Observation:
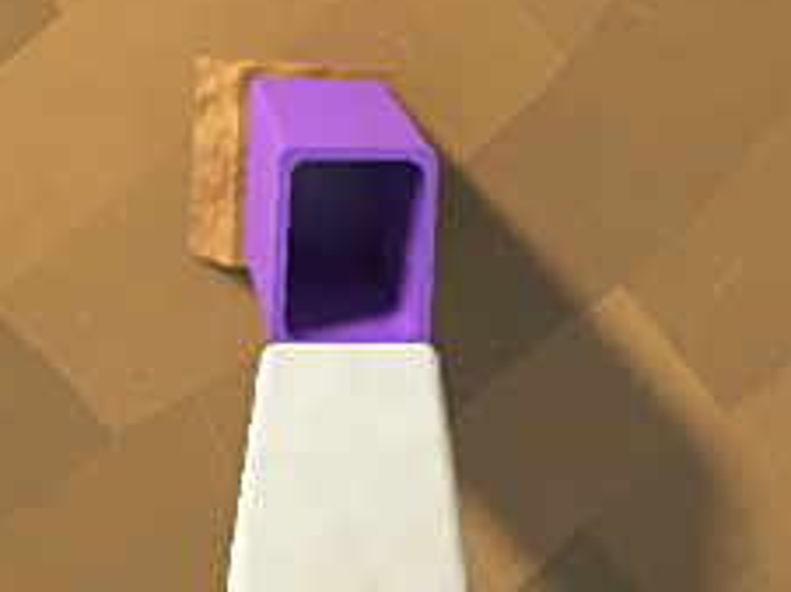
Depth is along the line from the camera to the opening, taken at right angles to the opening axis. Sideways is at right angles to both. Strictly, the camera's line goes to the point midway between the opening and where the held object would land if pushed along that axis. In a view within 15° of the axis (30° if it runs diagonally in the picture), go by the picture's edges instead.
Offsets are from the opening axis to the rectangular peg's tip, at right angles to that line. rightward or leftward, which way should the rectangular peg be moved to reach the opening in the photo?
rightward

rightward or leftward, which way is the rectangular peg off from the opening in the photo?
leftward

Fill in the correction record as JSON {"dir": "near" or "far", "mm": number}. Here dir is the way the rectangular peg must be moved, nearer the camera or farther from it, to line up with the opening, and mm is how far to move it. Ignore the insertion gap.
{"dir": "far", "mm": 11.6}

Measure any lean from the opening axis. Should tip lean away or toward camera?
toward

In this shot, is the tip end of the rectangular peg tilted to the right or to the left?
It's tilted to the right.

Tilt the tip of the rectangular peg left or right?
Left

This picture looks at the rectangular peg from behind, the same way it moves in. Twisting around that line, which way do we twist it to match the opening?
Clockwise.
